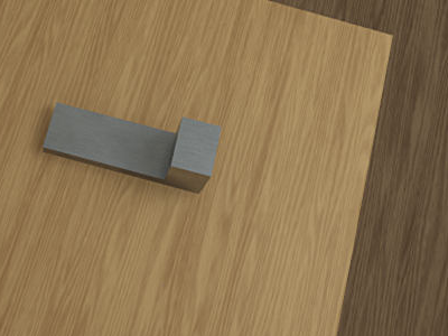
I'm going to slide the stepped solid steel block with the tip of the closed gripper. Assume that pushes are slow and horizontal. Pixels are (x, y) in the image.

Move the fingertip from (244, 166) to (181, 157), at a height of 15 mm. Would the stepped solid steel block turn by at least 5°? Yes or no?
No
